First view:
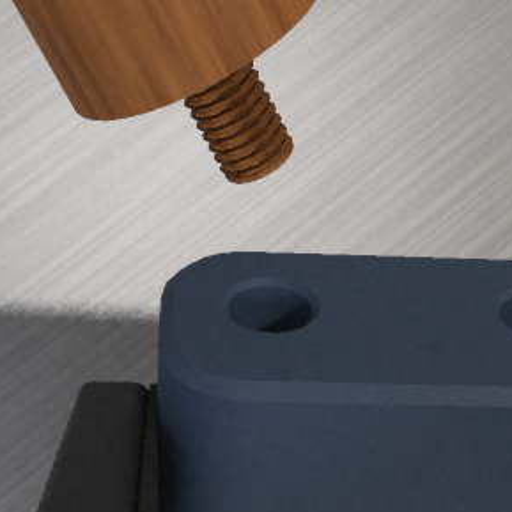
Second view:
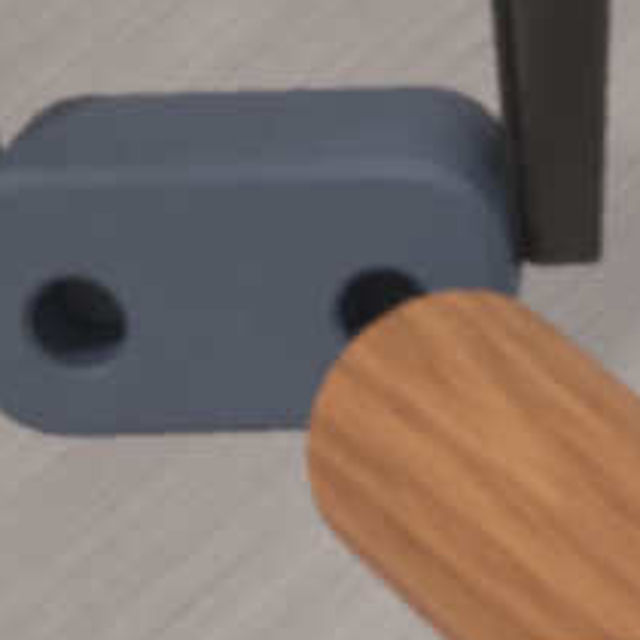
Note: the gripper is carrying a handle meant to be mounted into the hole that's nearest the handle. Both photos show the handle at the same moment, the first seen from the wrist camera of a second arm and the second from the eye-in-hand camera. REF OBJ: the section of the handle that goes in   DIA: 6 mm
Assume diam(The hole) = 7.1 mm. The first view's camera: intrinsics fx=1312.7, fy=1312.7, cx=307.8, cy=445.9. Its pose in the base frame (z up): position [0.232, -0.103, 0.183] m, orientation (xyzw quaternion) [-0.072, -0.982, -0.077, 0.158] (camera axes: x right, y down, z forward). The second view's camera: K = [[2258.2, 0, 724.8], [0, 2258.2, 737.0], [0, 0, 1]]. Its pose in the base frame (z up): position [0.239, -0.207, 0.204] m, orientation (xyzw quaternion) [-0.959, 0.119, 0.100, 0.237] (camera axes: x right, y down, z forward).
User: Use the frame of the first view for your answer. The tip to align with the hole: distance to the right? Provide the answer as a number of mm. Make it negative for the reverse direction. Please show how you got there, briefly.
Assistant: Tip at (260, 162), hole at (270, 304)
Gap along the axis ≈ 12.9 mm
Pushed straight in, it lands at (253, 303)
Its miss has a component of 17.5 px to the left
Scale that way ≈ 12.15 px/mm
Offset = 17.5 / 12.15 = 1.4 mm
Final answer: 1.4
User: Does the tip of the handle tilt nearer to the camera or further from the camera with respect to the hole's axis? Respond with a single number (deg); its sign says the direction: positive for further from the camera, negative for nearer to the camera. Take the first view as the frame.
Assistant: -1
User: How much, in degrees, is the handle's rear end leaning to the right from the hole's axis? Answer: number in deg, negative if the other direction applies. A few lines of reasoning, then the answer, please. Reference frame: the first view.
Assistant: Tip at (260, 162)
10 mm back along its center line: (199, 46)
If it were straight, that would be at (266, 35)
The difference has a component of 67.3 px to the left
At about 14.02 px/mm, that's 67.3 / 14.02 = 4.8 mm
Its rear end leans asin(4.8 / 10) = 29° that way, so its tip points to the right
Final answer: -29
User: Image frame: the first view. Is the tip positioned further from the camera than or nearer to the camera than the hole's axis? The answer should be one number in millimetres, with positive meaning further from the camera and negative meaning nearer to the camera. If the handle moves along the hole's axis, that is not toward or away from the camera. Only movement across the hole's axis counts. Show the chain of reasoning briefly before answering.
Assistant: The first view: tip at (260, 162), hole at (270, 304)
The second view: tip at (386, 381), hole at (385, 317)
Let g be the gap along the axis, d the offset away from the first view's camera, and s the offset to the right in the first view
s ≈ -1.4 mm
In the first view it looks 10.7 mm out along the axis: 0.83 g + 0.55 d = 10.7
In the second view it looks 4.1 mm out along the axis: 0.36 g + 0.89 d + 0.29 s = 4.1
Solving: g = 13.0 mm, d = -0.2 mm
Final answer: -0.2
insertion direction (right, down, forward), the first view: [-0.07, 0.77, 0.64]
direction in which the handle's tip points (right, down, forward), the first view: [0.42, 0.70, 0.57]
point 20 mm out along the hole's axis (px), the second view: (354, 421)
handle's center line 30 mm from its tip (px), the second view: (584, 555)
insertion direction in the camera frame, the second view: [-0.03, -0.51, 0.86]
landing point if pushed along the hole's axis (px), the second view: (404, 317)
